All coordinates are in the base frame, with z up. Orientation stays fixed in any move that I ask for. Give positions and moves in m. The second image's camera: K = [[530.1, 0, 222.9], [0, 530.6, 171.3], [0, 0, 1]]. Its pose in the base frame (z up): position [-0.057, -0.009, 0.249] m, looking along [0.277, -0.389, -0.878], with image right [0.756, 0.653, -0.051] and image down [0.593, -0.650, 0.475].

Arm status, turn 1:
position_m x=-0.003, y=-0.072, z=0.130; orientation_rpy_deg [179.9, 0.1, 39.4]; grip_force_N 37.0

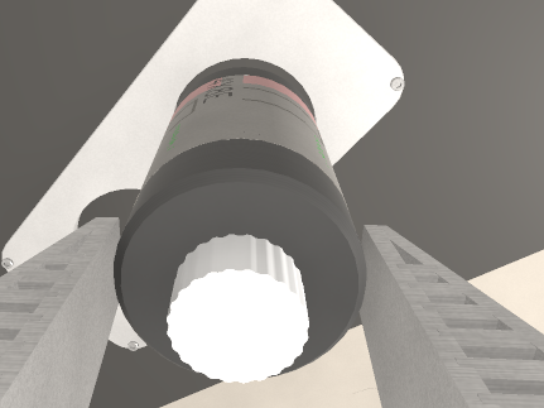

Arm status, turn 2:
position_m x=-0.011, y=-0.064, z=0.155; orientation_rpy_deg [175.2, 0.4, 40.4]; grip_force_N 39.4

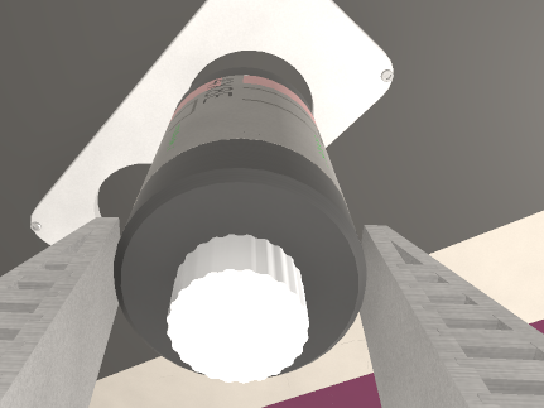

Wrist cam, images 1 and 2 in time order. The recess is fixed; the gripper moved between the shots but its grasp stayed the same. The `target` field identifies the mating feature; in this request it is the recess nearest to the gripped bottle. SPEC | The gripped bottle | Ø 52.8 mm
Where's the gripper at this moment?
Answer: x=-0.011, y=-0.064, z=0.155

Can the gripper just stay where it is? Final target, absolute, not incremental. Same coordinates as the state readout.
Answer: x=-0.011, y=-0.064, z=0.155

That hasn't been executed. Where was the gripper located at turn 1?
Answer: x=-0.003, y=-0.072, z=0.130
